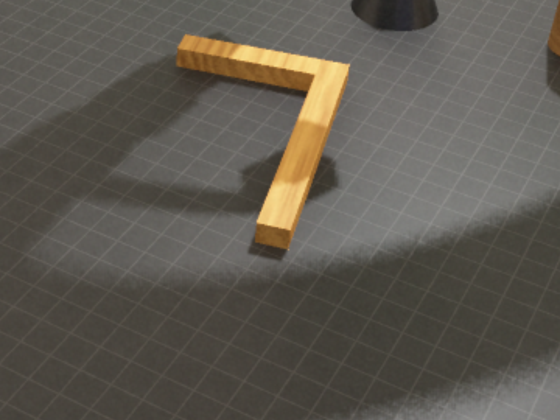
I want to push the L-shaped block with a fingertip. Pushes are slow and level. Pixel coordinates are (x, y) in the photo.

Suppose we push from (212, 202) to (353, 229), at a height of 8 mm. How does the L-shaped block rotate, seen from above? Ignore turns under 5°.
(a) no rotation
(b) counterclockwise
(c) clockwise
b
